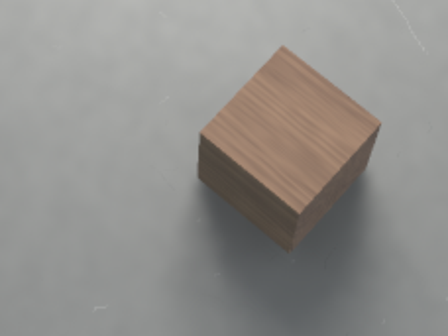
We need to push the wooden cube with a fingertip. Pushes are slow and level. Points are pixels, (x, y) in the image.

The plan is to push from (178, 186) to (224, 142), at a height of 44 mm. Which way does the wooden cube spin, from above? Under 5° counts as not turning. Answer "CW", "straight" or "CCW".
CW
